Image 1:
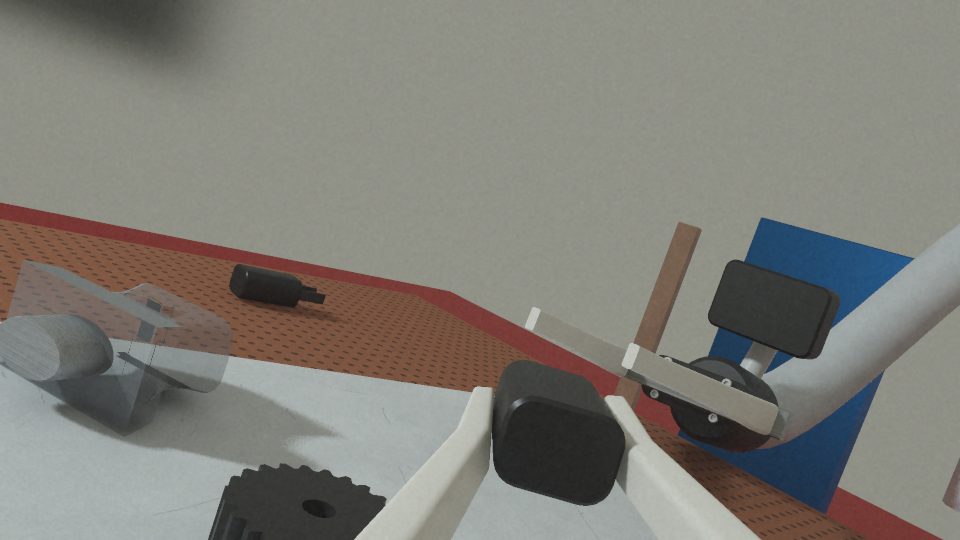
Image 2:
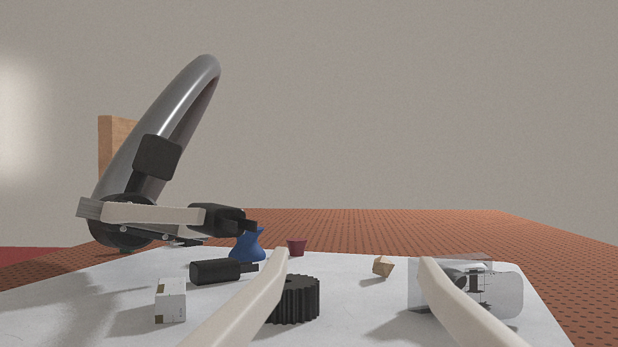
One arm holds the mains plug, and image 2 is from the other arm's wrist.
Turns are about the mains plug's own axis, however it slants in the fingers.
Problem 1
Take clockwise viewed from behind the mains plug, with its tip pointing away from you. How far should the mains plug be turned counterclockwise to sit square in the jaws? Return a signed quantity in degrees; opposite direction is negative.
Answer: 13
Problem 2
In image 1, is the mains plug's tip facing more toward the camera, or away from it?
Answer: away
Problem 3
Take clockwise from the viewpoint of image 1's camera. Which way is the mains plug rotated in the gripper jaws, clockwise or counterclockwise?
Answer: clockwise
